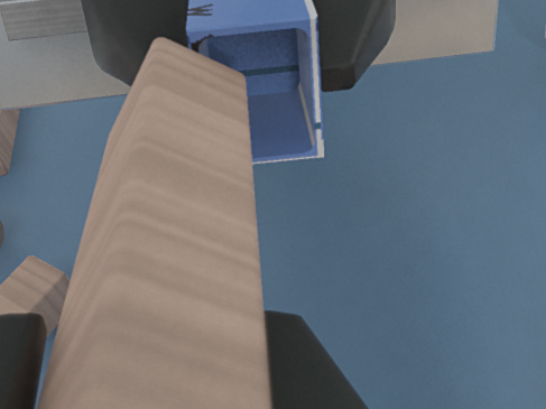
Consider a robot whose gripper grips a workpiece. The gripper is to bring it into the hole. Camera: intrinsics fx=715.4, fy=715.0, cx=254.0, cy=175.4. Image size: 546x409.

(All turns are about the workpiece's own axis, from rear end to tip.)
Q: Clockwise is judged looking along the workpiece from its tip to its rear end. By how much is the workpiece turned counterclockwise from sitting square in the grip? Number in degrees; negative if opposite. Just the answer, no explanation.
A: 26
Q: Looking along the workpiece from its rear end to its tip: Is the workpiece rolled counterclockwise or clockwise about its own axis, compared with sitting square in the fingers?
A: clockwise
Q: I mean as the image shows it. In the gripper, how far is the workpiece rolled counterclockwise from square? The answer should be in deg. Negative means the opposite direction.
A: -26
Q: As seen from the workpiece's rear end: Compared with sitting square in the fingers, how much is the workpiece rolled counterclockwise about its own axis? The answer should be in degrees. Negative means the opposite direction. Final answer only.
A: -26
